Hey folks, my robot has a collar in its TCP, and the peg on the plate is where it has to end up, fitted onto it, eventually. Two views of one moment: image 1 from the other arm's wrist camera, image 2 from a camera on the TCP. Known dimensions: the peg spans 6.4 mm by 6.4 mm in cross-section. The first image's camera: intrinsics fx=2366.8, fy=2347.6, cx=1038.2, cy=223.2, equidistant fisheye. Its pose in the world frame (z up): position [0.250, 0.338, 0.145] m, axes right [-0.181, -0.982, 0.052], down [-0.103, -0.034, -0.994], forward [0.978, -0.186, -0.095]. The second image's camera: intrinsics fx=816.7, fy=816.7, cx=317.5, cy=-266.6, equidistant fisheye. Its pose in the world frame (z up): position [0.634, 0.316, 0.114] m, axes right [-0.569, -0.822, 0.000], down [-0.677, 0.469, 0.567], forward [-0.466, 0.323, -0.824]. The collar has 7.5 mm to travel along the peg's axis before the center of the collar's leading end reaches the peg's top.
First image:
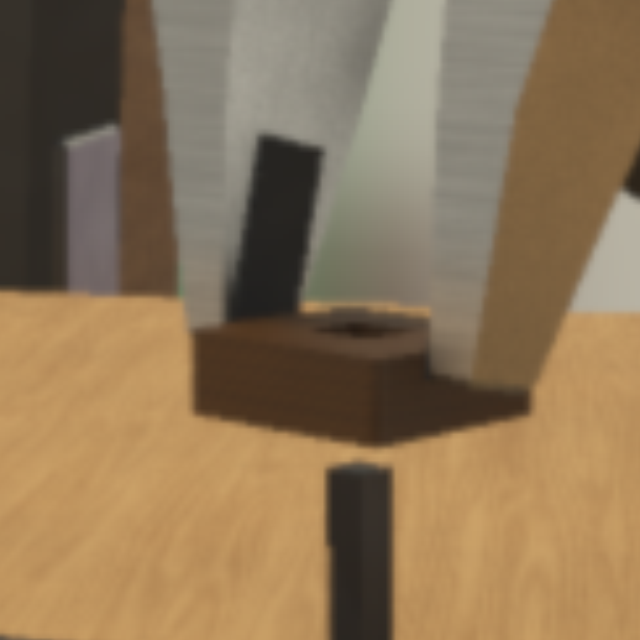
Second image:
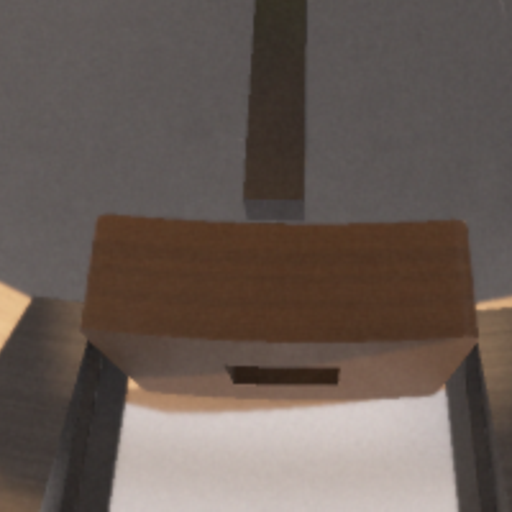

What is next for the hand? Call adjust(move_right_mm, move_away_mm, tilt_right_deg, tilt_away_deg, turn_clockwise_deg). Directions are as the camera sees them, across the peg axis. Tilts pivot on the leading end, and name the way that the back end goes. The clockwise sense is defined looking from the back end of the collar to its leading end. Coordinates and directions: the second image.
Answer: adjust(-1.4, -1.1, 0, 0, 0)
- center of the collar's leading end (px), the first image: [362, 415]
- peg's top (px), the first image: [359, 467]
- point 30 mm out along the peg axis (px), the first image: [362, 247]
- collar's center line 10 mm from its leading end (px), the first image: [363, 341]
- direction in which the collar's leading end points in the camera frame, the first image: [-0.05, 0.99, 0.09]
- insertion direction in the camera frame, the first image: [-0.05, 0.99, 0.09]
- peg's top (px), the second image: [274, 210]
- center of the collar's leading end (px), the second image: [285, 276]
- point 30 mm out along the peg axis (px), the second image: [267, 476]
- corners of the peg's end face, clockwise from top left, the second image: [242, 198], [303, 200], [304, 221], [247, 220]
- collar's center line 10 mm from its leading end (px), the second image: [284, 363]
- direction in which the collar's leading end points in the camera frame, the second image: [0.00, -0.57, 0.82]
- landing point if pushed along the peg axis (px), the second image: [287, 214]
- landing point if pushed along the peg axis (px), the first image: [361, 469]
